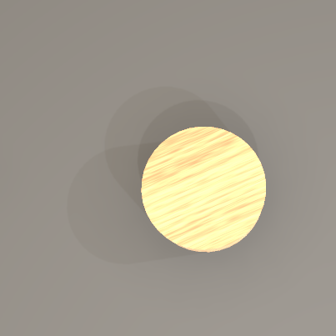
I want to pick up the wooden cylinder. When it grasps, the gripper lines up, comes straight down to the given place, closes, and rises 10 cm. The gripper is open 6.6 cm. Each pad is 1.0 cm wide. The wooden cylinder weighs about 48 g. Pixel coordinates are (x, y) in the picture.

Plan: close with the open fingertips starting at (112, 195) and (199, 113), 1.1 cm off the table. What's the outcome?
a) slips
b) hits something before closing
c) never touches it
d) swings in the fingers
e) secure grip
a
